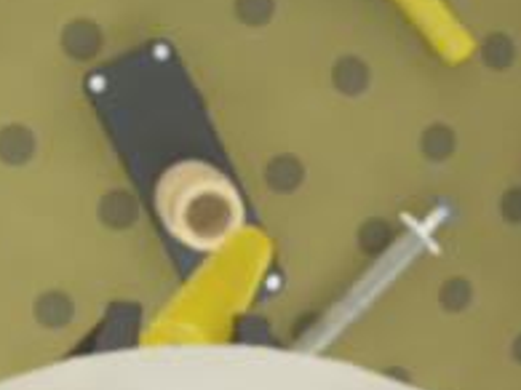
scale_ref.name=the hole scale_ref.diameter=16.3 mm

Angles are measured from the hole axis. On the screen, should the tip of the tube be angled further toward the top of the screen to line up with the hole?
Yes

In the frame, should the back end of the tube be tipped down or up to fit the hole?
down

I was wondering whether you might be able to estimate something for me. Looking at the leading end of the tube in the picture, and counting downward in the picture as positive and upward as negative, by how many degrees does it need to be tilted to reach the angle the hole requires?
-2°

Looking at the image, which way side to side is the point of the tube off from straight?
Right

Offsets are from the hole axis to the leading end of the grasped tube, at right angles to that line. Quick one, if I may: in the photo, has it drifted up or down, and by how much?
Up, 2.2 mm

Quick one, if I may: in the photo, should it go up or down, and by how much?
Down, 2.2 mm
